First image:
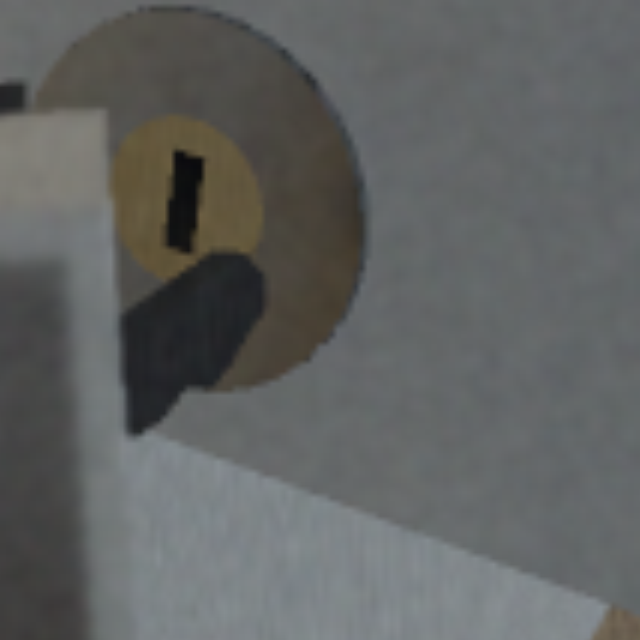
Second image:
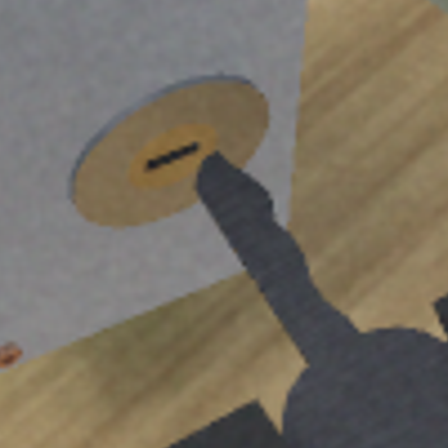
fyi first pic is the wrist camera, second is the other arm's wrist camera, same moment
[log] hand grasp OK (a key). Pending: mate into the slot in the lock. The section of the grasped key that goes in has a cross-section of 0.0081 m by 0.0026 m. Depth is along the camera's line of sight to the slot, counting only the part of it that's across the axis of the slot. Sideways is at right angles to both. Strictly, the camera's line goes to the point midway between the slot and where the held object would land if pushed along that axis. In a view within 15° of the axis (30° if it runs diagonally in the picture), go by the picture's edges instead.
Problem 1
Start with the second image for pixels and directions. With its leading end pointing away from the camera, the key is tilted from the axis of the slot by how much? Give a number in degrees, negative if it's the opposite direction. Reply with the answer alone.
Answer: 1
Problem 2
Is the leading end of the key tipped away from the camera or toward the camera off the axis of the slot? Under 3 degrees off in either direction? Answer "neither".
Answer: neither
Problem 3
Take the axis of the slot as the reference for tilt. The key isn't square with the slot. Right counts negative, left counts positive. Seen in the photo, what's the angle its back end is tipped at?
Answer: -2°
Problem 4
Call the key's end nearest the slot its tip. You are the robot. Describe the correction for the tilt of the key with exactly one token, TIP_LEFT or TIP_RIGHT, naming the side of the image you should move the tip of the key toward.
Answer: TIP_RIGHT
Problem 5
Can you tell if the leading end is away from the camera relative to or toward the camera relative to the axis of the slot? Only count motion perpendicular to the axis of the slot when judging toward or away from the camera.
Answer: toward
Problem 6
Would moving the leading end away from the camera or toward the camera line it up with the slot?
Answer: away
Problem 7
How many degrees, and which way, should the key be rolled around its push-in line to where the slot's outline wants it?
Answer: 11° clockwise.
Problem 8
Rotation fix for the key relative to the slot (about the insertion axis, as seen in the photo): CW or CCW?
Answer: CW
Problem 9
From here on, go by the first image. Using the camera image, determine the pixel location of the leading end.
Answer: [251, 290]
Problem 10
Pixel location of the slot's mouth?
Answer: [184, 202]
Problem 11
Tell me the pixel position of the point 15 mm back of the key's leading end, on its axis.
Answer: [155, 363]
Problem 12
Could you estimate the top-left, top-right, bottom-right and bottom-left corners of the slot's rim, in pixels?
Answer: [175, 148], [205, 158], [193, 256], [163, 246]
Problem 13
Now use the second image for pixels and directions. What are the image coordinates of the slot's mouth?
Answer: [172, 156]
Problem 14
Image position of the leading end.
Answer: [210, 159]
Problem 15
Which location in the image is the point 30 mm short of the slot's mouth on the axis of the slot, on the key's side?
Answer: [274, 326]
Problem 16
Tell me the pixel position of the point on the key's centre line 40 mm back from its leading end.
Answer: [368, 397]
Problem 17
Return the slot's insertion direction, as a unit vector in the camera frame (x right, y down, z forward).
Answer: [-0.40, -0.66, 0.64]
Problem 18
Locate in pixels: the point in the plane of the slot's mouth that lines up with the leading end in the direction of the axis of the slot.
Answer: [179, 108]
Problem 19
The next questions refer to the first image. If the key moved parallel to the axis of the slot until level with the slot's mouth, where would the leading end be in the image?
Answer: [307, 253]
